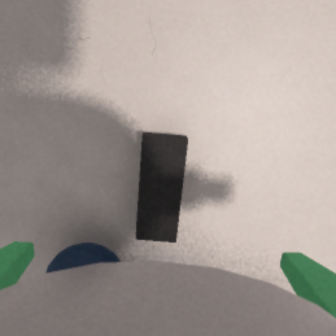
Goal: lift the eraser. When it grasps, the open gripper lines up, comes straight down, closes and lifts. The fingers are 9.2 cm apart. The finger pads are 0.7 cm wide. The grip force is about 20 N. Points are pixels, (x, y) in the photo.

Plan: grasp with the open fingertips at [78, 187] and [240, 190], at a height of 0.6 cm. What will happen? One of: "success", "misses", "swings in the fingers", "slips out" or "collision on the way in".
success
